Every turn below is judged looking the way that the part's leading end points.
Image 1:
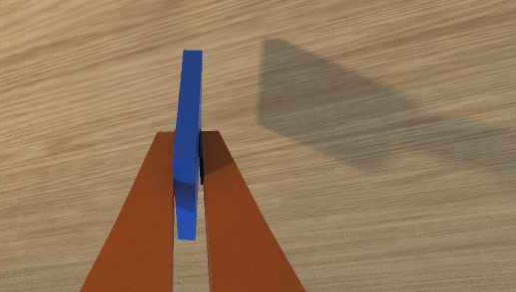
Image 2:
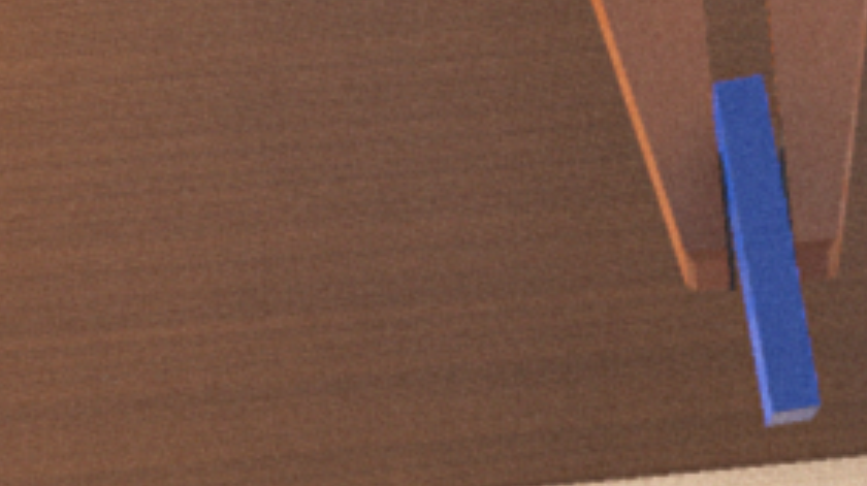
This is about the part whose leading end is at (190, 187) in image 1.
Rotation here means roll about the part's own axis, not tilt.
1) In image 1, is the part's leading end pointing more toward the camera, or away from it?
away
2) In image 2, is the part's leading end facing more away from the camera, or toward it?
toward
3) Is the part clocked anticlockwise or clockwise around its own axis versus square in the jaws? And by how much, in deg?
clockwise, 5°
